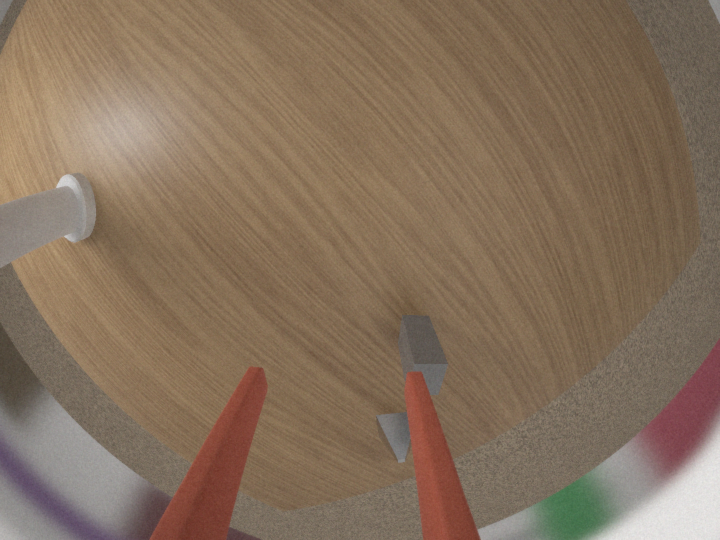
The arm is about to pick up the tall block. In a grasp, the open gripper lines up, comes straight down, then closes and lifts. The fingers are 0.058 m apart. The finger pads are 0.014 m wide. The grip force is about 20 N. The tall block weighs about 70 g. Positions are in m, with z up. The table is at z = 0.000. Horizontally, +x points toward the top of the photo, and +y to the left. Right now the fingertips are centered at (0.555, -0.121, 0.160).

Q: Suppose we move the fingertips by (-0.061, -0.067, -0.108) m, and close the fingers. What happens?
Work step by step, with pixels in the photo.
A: Open fingertips: (392, 343) and (457, 341)
Their height above the table: 0.052 m
Way in: clear.
The fingers overlap it by 0.025 m from their tips.
Width at the pads: 0.027 m
Once gripped, the pads press on it head-on.
Weight: about 70 g
Center of mass: (419, 352), 0.017 m horizontally from the middle of where it's gripped
The pads can hold that.
Answer: It's held firmly, and lifts cleanly.
